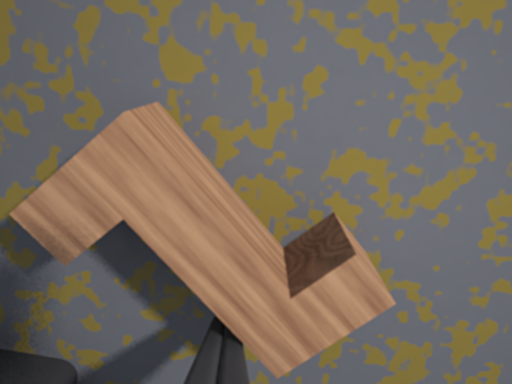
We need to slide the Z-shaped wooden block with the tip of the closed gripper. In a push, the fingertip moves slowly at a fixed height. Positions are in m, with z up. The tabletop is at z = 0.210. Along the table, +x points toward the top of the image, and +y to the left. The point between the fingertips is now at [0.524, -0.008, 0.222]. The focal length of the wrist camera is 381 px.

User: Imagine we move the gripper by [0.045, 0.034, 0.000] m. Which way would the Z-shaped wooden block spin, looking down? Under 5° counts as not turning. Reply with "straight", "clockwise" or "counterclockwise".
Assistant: clockwise

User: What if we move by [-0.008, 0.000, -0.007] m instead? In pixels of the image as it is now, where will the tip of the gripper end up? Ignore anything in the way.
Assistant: [228, 327]

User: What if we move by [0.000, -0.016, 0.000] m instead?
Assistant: [282, 319]

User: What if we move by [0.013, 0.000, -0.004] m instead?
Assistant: [226, 272]
